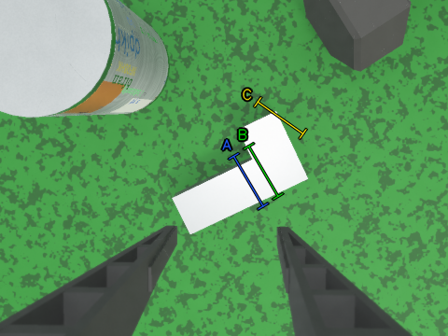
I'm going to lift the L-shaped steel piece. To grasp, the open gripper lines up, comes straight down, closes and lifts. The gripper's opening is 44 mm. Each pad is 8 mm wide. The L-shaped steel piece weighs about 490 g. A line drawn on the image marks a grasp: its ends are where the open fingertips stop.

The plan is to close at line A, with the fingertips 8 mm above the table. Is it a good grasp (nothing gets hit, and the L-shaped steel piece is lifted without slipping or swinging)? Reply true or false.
true
